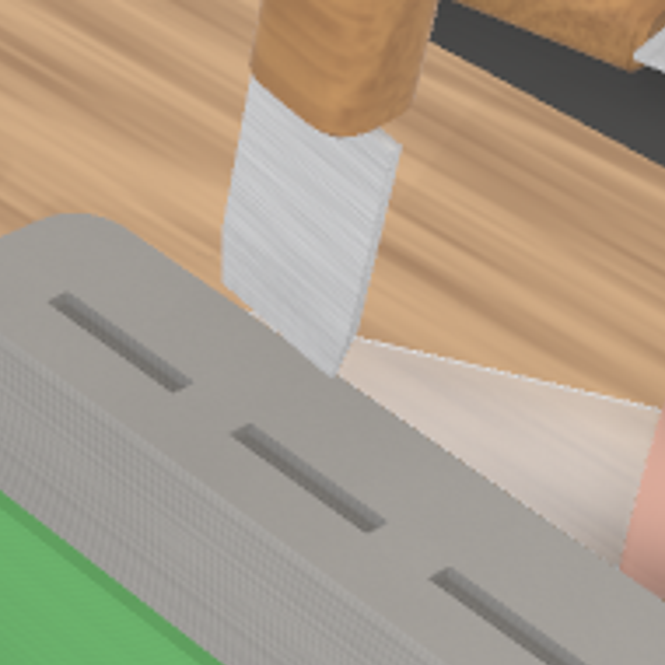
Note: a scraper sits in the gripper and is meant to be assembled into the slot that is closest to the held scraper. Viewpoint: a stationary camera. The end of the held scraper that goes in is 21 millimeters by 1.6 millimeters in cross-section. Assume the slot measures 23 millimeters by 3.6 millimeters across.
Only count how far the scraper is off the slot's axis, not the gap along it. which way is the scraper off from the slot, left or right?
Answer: left
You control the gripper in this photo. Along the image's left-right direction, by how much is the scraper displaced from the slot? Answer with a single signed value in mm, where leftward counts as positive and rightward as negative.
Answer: +5.6 mm
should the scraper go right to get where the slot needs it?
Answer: yes
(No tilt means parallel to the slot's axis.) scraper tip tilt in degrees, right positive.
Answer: -3
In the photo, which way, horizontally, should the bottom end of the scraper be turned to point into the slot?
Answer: Right
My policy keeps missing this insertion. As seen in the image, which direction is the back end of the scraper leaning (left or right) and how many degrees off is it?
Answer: Right, 3 degrees
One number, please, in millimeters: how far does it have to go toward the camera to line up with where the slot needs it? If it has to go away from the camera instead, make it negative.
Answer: +9.6 mm
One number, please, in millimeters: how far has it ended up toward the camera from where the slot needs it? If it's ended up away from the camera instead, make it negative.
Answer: -9.6 mm
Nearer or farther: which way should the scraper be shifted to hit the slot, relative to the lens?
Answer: Nearer
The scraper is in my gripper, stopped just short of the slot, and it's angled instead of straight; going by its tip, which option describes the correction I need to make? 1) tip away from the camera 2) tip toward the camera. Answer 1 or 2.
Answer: 2
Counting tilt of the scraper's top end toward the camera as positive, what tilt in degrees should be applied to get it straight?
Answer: -9°
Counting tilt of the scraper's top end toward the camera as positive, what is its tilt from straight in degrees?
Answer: 9°
